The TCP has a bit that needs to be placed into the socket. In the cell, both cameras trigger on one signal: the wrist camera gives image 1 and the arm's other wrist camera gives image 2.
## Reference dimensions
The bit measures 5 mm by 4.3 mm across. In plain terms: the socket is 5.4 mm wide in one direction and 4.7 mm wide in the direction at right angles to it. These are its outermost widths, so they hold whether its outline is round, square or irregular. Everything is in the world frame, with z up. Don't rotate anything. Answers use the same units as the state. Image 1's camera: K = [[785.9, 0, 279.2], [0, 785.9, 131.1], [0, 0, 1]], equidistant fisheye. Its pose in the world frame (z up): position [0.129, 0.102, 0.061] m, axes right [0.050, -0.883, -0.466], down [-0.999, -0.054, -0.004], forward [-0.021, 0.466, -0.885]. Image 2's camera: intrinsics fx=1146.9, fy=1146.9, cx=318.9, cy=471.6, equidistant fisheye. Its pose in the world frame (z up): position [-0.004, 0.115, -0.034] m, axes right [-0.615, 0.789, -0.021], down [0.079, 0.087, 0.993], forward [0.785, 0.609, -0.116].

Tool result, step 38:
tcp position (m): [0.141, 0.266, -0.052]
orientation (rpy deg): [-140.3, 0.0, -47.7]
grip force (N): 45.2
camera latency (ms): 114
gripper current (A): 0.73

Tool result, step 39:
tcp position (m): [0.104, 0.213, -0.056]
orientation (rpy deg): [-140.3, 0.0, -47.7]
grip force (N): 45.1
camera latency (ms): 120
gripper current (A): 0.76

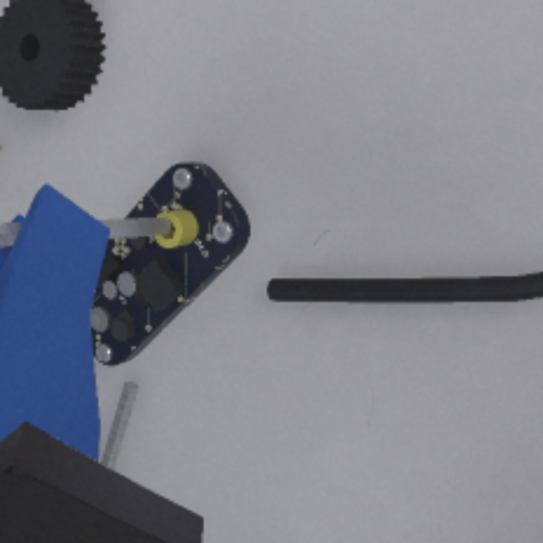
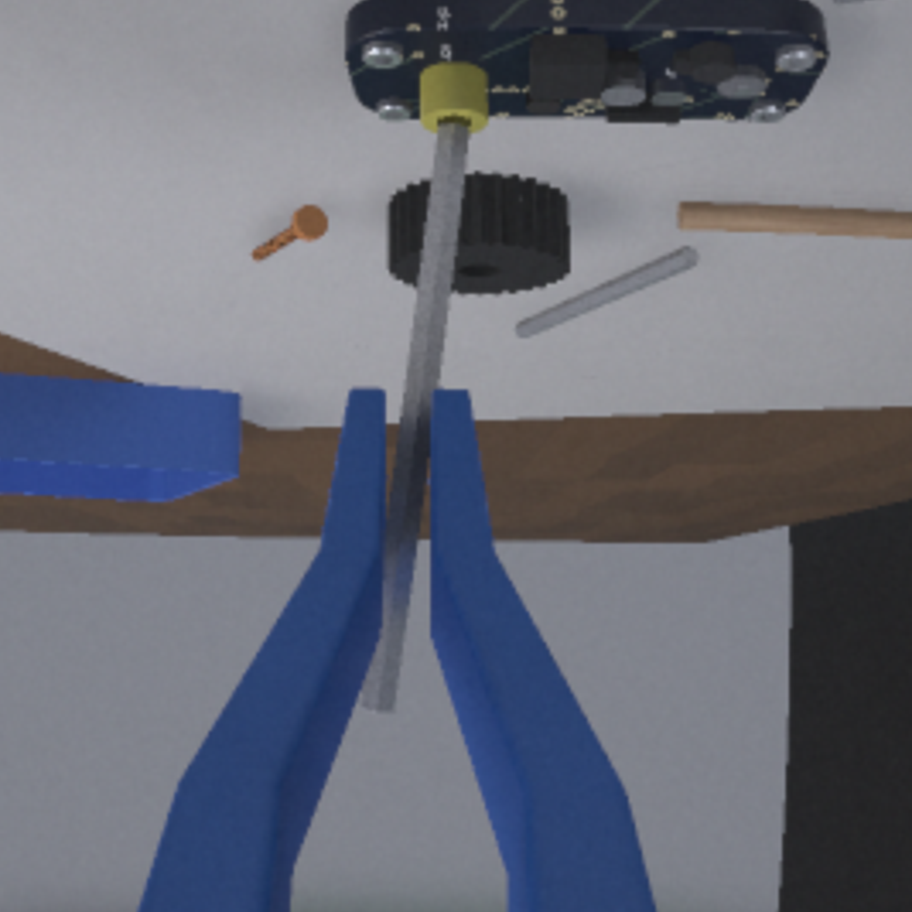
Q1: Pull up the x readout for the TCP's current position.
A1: 0.104
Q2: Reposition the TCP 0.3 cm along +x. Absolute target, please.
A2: [0.107, 0.213, -0.056]
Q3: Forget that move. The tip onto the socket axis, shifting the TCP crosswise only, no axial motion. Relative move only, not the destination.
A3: [-0.001, -0.001, 0.000]
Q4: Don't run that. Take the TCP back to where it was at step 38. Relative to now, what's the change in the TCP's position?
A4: [0.037, 0.053, 0.004]
